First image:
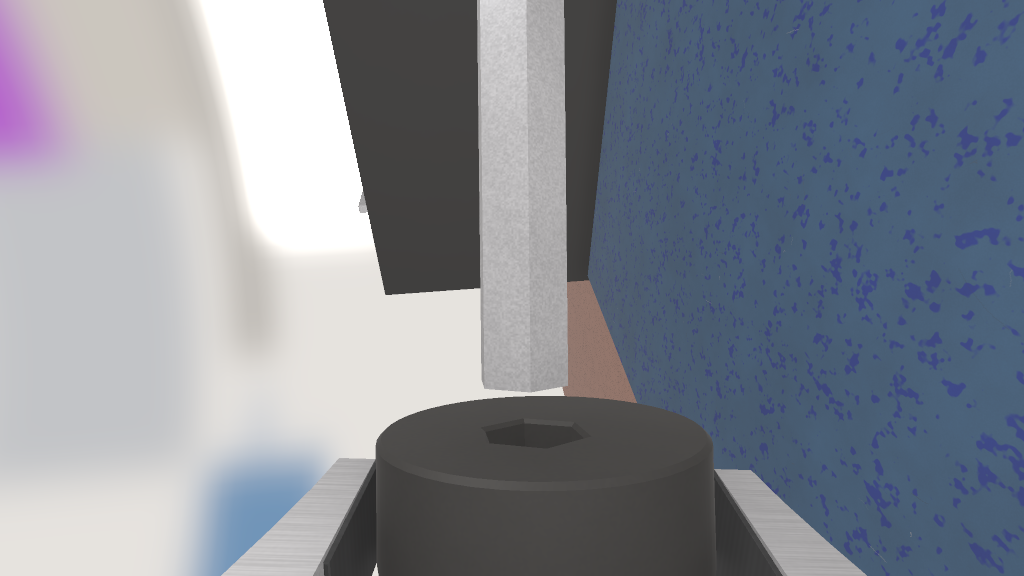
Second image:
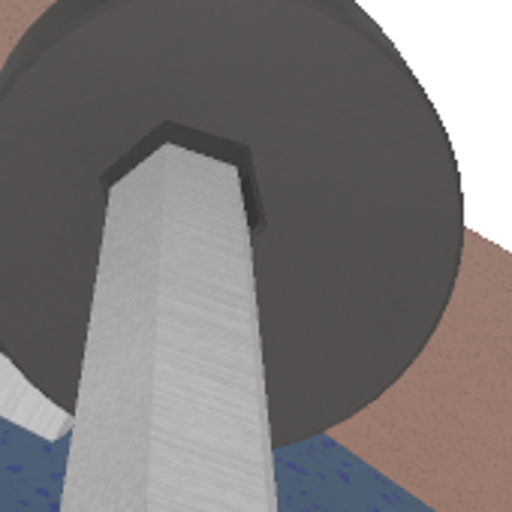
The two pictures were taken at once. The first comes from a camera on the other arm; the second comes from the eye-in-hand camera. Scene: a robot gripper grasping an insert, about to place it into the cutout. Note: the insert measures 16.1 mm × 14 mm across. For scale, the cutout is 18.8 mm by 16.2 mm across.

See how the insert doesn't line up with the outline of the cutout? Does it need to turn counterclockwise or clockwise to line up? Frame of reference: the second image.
counterclockwise

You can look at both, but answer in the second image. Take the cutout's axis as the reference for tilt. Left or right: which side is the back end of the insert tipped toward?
Left

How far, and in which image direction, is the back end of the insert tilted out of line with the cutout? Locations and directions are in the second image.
2° to the left

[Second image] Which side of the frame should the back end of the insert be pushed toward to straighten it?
Right

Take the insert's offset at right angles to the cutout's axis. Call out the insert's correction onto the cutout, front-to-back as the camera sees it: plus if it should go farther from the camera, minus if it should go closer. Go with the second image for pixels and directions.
+2.3 mm
